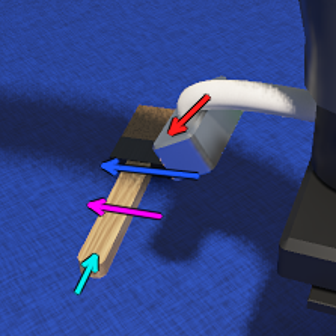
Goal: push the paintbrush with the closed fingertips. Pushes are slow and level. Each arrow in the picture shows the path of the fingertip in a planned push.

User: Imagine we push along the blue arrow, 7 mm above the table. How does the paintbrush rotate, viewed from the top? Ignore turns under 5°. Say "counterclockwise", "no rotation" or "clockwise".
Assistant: clockwise
